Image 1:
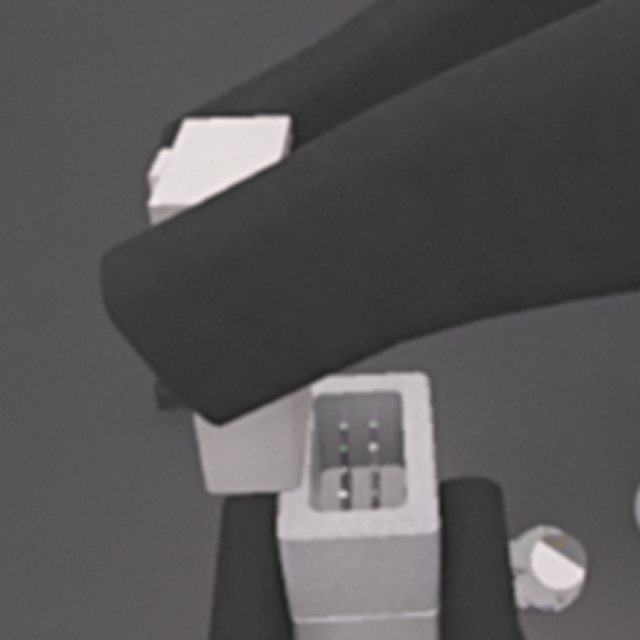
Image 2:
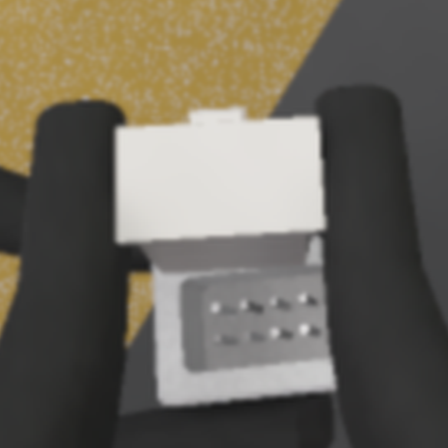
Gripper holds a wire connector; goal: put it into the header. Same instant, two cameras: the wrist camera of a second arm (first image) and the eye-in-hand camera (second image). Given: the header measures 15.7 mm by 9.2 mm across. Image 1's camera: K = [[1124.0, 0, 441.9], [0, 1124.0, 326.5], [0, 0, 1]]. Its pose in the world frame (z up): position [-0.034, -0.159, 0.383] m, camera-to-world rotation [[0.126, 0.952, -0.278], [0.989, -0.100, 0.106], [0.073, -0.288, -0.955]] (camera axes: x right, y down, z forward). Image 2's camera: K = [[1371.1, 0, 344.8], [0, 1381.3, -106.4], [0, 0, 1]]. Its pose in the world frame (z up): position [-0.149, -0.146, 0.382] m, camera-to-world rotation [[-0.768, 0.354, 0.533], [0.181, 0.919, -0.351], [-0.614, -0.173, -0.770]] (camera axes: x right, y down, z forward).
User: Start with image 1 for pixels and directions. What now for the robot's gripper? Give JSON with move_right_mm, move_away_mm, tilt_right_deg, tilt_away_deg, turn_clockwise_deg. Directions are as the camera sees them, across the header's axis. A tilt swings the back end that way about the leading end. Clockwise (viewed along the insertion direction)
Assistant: {"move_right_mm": 8.9, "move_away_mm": 0.4, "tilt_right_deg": -1, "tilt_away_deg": -9, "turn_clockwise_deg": -2}
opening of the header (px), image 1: x=357, y=447
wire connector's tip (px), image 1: x=263, y=441
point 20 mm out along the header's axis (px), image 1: x=344, y=288
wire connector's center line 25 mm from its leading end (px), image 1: x=230, y=202
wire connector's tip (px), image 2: x=231, y=226
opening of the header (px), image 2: x=257, y=317
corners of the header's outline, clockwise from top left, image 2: x=178, y=278, x=330, y=261, x=339, y=357, x=183, y=374
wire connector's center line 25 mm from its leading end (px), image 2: x=221, y=186
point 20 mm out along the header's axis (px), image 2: x=219, y=306
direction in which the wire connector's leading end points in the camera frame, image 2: [-0.04, 0.36, 0.93]
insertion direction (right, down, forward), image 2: [0.11, 0.34, 0.94]
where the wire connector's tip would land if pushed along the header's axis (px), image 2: x=237, y=229
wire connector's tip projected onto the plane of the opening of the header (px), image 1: x=266, y=463
